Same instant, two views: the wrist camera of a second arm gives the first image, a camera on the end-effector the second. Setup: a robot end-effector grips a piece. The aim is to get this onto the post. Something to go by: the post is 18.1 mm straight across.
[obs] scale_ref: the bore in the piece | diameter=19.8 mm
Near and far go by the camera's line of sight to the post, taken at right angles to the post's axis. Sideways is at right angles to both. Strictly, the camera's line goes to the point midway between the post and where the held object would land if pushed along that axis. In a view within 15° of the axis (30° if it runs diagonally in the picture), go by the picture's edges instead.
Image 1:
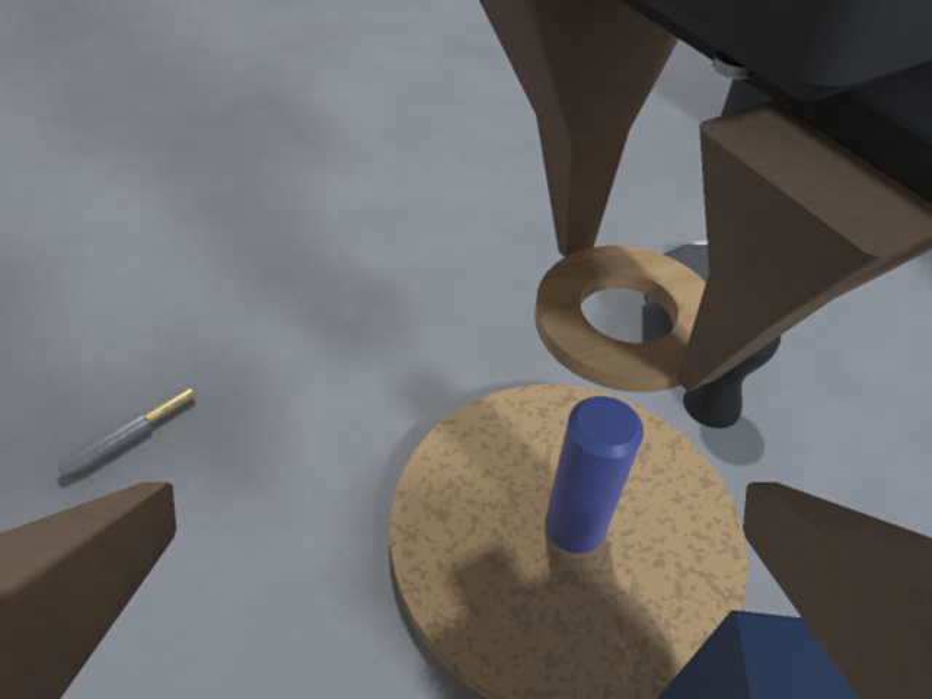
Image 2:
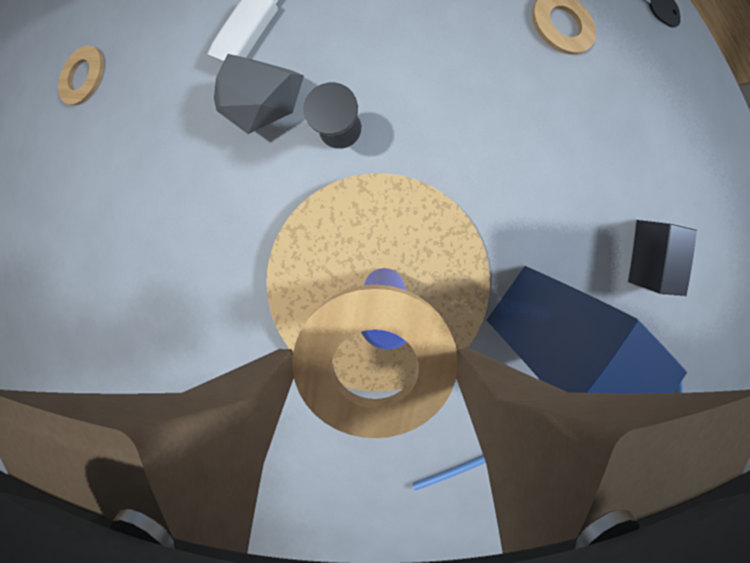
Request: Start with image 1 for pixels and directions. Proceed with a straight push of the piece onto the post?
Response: No. Shift the piece 2 mm to the right and 3 mm nearer to the camera. Then push it straight on.
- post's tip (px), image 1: [607, 421]
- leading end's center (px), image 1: [624, 321]
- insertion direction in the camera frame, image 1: [-0.02, 0.65, 0.76]
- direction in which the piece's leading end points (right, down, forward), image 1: [-0.02, 0.65, 0.76]
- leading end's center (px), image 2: [375, 362]
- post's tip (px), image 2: [387, 325]
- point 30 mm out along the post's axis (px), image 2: [392, 365]
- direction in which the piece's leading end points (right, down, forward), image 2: [0.00, -0.21, 0.98]
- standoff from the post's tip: 30 mm
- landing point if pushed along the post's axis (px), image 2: [375, 322]
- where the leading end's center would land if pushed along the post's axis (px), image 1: [600, 407]

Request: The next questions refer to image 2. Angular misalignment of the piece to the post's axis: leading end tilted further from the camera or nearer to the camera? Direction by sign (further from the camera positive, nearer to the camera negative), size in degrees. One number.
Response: 0
